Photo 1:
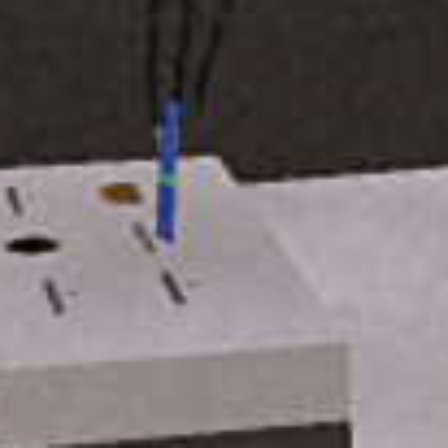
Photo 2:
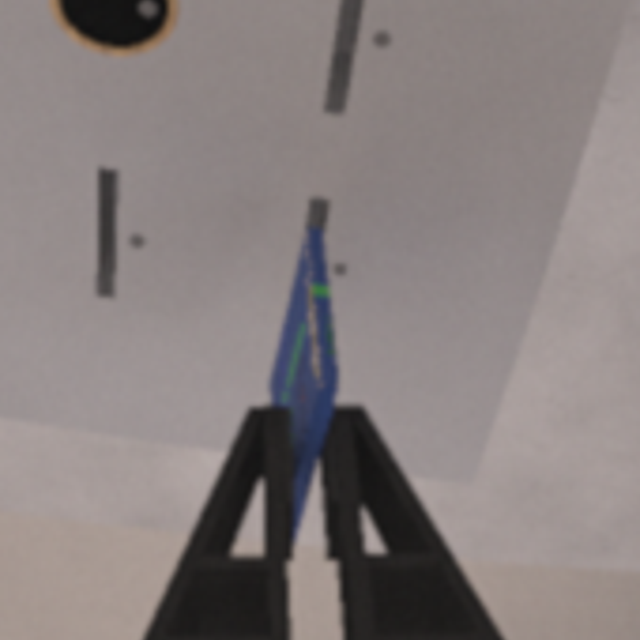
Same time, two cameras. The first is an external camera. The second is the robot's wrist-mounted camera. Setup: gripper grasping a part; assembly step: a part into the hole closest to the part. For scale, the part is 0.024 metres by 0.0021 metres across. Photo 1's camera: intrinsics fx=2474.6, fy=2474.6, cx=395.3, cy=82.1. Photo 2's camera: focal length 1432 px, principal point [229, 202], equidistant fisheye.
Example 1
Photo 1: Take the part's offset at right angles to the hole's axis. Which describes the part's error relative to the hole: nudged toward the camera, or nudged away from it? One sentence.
It's nudged away from the camera.
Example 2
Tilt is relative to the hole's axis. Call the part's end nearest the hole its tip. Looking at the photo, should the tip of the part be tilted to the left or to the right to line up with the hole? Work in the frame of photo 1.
To the right.
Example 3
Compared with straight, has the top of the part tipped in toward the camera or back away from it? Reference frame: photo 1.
It has tipped 14.7 degrees back away from the camera.
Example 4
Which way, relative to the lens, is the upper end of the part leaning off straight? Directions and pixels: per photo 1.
Away from the lens
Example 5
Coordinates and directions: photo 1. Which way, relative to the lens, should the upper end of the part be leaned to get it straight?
Toward the lens
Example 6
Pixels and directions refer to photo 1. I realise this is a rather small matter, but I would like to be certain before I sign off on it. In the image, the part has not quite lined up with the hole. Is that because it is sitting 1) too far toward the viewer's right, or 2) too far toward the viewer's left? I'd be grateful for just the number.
2
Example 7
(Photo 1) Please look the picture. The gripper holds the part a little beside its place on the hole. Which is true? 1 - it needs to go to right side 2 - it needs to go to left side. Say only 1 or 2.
1
